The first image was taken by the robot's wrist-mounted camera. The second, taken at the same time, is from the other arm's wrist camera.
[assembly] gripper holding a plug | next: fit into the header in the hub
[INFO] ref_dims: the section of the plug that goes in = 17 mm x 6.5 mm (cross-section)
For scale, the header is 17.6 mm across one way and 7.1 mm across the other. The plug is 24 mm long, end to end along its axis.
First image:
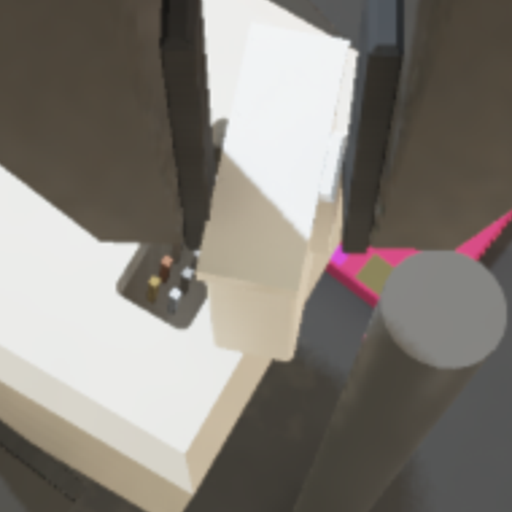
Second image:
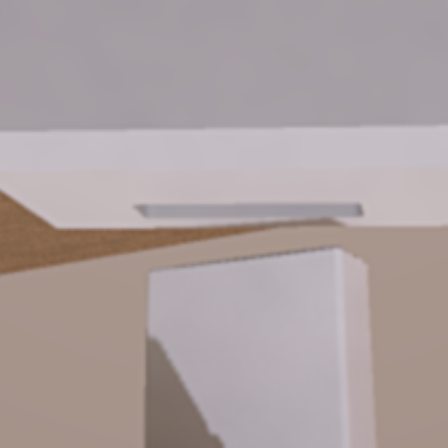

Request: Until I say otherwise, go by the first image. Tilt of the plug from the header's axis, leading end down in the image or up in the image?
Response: Down
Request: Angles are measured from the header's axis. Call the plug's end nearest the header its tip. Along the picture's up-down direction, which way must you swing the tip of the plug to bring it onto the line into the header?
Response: Upward
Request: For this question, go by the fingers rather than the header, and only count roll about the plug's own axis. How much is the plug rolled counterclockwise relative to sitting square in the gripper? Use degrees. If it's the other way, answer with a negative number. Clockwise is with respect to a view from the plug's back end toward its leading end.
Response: -10
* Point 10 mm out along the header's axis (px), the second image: [248, 344]
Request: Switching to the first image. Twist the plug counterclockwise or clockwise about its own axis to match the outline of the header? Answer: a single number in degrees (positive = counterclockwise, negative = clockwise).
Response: -18
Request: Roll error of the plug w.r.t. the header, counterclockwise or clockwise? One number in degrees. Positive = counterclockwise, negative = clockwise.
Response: 18
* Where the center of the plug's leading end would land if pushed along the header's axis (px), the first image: [269, 262]
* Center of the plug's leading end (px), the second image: [256, 265]
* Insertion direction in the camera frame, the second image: [0.01, -0.93, 0.38]
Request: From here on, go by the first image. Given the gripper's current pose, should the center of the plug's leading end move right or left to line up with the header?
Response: Left
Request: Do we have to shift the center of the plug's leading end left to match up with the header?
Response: Yes
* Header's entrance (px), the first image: [202, 222]
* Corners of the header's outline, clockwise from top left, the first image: [219, 113], [292, 155], [185, 335], [110, 291]
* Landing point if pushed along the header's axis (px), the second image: [256, 223]
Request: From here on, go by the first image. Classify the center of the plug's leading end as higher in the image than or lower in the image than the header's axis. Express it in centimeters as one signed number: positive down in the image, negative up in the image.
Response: 0.33
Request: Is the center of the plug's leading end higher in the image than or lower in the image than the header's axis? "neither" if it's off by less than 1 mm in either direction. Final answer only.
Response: Lower
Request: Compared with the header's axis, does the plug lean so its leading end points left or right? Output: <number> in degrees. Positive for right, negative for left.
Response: 5
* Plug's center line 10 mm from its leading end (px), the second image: [258, 394]
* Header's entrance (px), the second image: [249, 211]
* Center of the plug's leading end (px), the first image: [272, 254]
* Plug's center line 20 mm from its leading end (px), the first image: [273, 174]
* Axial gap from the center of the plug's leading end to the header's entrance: 0.34 cm
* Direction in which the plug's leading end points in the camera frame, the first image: [0.00, 0.33, 0.94]
